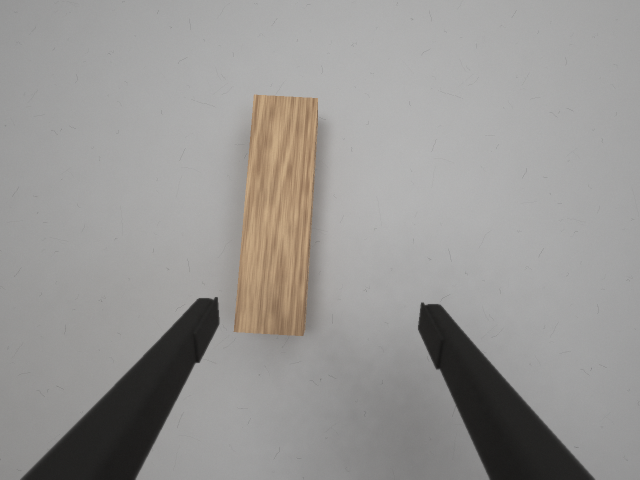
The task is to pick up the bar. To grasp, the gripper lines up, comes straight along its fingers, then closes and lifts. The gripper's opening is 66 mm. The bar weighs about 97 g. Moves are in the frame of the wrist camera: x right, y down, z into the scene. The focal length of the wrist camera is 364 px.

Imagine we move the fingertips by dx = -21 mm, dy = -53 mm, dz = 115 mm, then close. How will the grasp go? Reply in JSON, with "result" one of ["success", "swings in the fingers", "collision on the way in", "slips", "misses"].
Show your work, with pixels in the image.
Open fingertips: [235, 194] and [337, 196]
Their height above the table: 8 mm
Way in: clear.
The fingers overlap it by 27 mm from their tips.
Width at the pads: 38 mm
Once gripped, the pads press on it head-on.
Weight: about 97 g
Center of mass: [280, 215]
The pads can hold that.
Answer: {"result": "success"}
